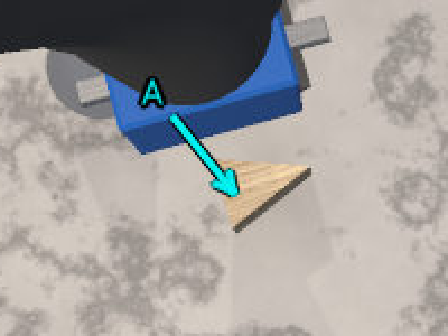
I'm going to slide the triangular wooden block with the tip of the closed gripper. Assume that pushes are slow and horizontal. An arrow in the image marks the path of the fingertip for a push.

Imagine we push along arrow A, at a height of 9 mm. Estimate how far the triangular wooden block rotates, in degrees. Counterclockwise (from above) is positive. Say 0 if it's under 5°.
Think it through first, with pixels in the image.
The push goes from [174, 118] to [233, 192].
In the image, it goes mostly down.
The center of mass is at [253, 188].
The push's line passes left of the center of mass.
Pushing down, left of the center of mass, turns it counterclockwise.
Answer: 42
